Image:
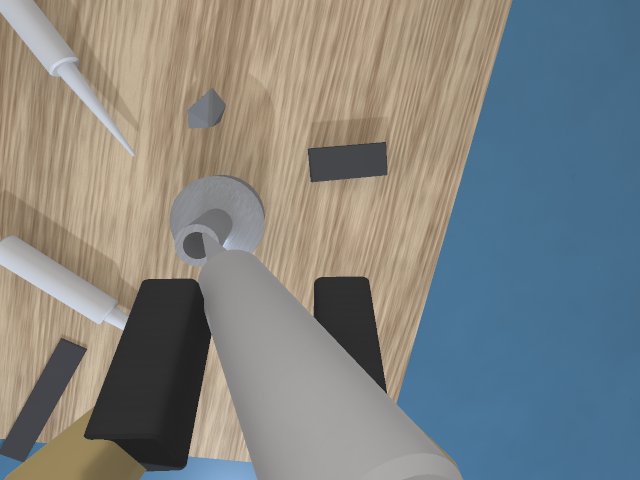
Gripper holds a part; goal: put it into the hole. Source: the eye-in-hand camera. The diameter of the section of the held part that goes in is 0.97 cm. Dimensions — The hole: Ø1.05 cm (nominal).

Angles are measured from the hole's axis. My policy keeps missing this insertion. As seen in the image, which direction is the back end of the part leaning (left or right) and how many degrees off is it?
Right, 16 degrees
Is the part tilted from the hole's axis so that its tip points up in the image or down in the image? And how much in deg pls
3 deg up
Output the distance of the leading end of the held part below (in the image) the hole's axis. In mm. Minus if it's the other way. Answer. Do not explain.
-4.7
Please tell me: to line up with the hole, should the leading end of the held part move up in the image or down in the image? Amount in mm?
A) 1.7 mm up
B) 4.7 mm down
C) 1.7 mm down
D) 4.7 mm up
B
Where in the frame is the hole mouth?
[197, 245]
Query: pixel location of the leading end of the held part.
[204, 234]
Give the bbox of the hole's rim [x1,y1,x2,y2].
[182, 232, 211, 259]
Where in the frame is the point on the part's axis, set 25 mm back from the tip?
[214, 251]
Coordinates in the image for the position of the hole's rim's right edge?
[211, 245]
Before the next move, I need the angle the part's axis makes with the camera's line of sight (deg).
14
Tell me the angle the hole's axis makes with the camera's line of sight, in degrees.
16
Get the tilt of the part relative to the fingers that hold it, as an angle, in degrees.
37
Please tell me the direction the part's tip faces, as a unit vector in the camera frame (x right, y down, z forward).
[-0.40, -0.22, 0.89]
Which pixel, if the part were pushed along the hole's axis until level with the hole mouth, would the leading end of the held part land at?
[206, 233]
